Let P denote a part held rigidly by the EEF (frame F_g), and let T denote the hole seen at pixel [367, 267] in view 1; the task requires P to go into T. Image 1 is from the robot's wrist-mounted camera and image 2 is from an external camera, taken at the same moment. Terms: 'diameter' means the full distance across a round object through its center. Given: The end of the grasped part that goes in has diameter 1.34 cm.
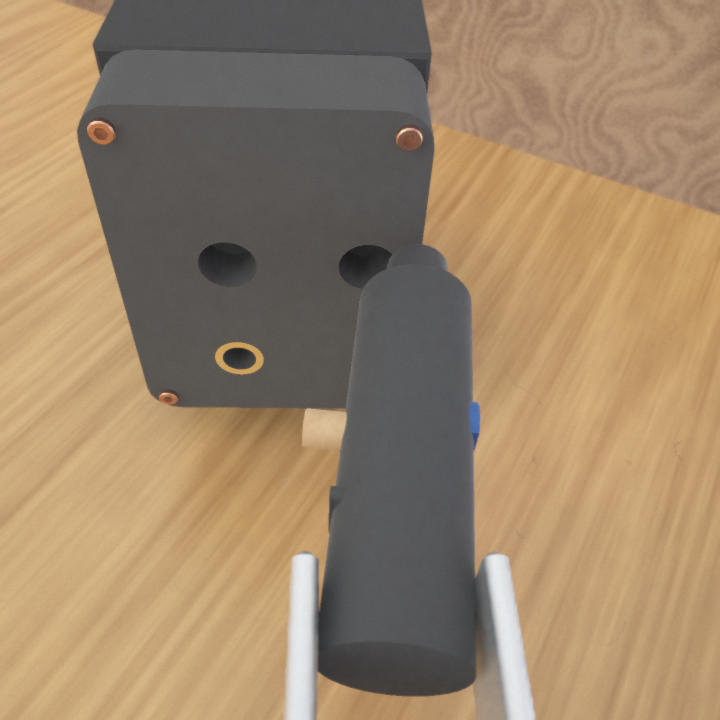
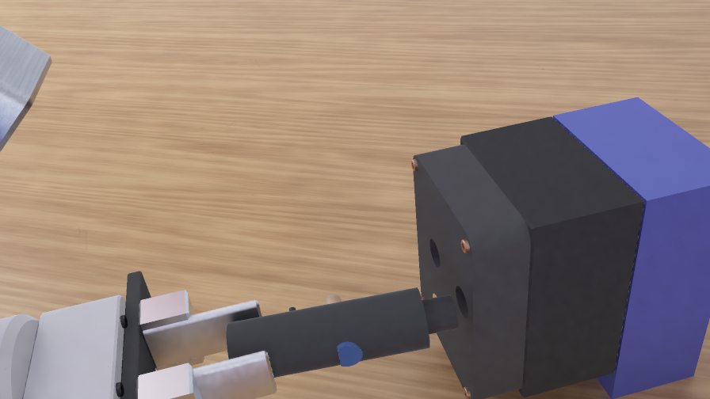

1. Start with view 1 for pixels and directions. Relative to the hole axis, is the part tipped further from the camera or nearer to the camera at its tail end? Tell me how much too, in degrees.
1° further
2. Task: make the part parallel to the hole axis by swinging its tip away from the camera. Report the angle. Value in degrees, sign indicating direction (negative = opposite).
1
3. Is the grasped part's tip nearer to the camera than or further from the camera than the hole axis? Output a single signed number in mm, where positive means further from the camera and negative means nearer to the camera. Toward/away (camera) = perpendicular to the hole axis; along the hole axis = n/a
-6
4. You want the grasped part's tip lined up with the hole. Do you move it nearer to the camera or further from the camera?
Further
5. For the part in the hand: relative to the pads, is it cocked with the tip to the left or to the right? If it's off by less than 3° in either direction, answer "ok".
Right
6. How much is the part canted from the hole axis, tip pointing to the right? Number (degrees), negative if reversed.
6
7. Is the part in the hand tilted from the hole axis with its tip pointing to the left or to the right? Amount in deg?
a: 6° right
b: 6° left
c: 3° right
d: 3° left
a
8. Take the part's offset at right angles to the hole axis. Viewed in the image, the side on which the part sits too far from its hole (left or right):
Right
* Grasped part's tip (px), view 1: (417, 266)
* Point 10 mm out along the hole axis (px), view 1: (368, 296)
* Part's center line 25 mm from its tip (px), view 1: (412, 350)
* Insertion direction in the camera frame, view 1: [-0.02, -0.74, 0.67]
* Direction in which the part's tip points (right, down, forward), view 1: [0.10, -0.75, 0.65]
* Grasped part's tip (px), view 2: (454, 311)
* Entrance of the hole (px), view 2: (461, 302)
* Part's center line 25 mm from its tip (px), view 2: (390, 323)
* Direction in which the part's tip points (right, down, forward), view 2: [0.98, -0.18, 0.03]
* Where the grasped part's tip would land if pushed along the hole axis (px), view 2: (471, 307)
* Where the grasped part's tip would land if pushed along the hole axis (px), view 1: (415, 245)
